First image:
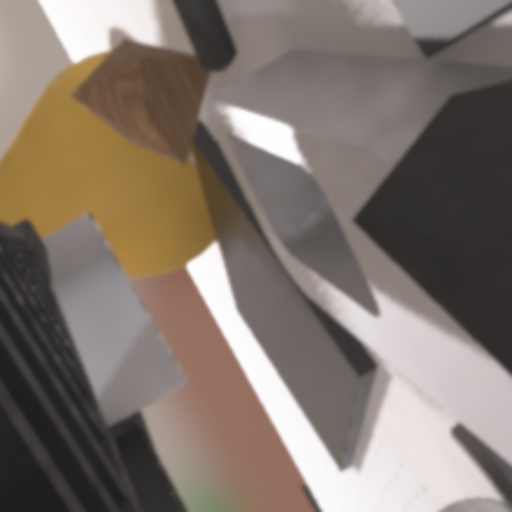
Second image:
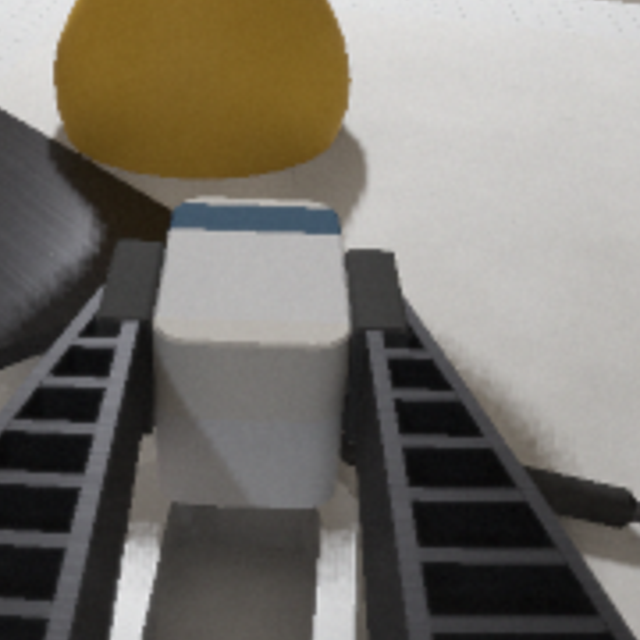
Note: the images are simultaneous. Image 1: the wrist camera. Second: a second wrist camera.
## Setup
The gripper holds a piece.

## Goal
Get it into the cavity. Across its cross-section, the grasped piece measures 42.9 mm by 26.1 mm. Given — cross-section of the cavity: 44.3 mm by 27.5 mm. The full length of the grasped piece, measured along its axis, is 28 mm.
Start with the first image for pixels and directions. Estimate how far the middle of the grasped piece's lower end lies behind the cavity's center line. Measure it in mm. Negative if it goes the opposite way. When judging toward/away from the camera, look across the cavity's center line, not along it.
5.7
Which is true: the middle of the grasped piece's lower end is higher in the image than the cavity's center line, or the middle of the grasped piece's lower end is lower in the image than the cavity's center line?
higher
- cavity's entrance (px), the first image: (295, 216)
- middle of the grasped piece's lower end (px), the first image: (134, 288)
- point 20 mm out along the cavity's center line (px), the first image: (189, 276)
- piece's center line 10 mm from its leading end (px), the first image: (86, 315)
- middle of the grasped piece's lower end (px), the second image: (248, 418)
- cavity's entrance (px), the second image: (236, 577)
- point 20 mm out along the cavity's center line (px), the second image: (239, 488)
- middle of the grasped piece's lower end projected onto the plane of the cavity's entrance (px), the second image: (243, 551)
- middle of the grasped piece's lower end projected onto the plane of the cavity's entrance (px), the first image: (279, 204)
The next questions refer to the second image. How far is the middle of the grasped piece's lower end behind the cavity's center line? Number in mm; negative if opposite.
6.4
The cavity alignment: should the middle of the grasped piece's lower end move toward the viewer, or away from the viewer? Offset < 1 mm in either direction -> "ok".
toward
